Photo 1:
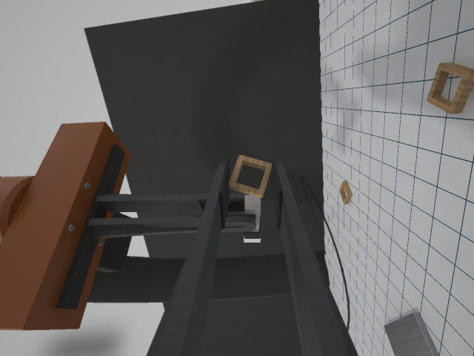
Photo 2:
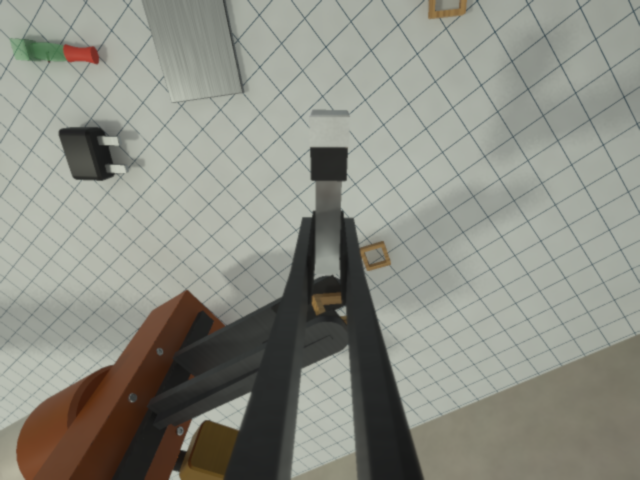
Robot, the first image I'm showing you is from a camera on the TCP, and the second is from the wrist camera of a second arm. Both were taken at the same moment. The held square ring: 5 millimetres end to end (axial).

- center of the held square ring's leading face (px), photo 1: [250, 177]
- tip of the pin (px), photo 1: [252, 202]
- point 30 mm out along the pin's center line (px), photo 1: [253, 180]
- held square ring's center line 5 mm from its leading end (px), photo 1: [250, 174]
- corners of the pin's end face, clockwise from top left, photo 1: [244, 195], [260, 195], [260, 209], [244, 209]
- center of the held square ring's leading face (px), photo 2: [337, 305]
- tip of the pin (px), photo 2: [327, 267]
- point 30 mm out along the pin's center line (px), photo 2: [326, 313]
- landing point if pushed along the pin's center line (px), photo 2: [339, 269]
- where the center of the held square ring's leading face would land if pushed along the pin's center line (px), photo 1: [250, 194]
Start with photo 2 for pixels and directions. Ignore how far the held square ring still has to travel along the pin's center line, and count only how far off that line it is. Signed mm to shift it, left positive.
6 mm
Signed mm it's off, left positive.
-6 mm
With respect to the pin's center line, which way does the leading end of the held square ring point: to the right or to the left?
right
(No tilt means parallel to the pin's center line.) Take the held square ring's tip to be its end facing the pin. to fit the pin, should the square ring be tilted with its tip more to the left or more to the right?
left
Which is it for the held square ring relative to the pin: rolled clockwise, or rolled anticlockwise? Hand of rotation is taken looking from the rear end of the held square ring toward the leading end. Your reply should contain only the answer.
clockwise
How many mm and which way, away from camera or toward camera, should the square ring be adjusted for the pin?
1 mm away from the camera.
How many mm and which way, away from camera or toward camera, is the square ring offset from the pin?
1 mm toward the camera.
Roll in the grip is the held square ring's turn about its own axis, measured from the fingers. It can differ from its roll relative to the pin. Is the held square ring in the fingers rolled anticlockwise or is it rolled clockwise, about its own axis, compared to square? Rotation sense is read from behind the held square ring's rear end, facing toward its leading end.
clockwise
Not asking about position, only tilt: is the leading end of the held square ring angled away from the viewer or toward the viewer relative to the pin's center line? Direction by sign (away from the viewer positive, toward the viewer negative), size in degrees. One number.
0
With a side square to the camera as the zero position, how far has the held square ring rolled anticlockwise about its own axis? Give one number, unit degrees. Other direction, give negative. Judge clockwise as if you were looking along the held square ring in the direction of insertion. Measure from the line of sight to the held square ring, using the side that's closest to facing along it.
-27
